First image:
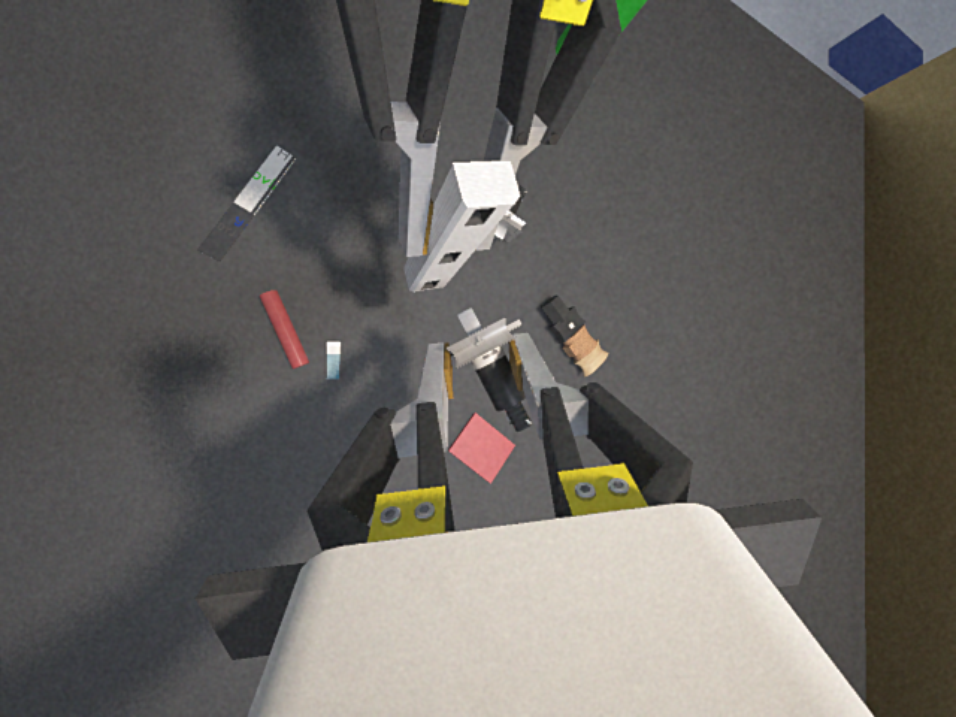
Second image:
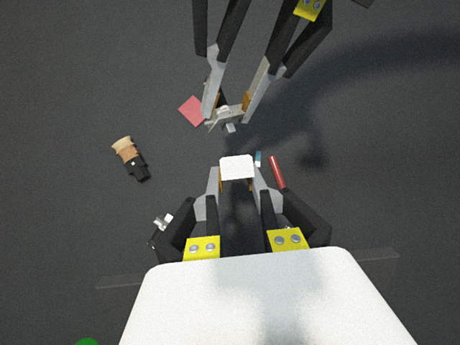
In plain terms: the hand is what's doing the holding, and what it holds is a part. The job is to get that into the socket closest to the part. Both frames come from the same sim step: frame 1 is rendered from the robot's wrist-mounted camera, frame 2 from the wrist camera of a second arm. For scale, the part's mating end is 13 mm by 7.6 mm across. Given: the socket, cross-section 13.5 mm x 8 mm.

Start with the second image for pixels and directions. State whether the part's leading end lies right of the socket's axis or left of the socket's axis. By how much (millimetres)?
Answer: left, 0.2 mm
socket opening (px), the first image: (450, 257)
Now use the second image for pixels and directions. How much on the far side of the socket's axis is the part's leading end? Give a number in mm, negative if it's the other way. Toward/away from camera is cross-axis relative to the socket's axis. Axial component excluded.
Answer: -0.2
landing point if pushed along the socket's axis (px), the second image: (233, 161)
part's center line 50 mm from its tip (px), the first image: (512, 405)
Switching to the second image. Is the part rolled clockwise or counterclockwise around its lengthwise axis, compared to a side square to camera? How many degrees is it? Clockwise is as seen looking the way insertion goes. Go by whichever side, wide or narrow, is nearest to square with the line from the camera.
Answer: Hard to tell from this view: probably between 16 degrees counterclockwise and 52 degrees counterclockwise. I'd look again from closer, or from another side.
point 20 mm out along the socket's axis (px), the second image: (231, 141)
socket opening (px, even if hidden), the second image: (233, 161)
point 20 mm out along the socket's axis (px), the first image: (460, 297)
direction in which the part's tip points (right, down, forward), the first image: [-0.46, -0.89, -0.01]
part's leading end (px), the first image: (464, 312)
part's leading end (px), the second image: (230, 134)
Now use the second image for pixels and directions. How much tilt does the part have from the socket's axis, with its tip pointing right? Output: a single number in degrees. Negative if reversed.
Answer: 14
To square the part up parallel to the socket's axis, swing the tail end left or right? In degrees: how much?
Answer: right, 14 degrees
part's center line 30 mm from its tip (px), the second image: (219, 106)
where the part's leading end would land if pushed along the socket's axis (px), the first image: (450, 257)
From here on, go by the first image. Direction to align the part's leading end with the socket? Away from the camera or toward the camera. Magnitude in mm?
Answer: Hard to tell from this view: somewhere between 4.0 mm toward and 6.0 mm away. I'd look again from closer, or from another side.
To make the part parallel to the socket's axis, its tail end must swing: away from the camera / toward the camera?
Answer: toward
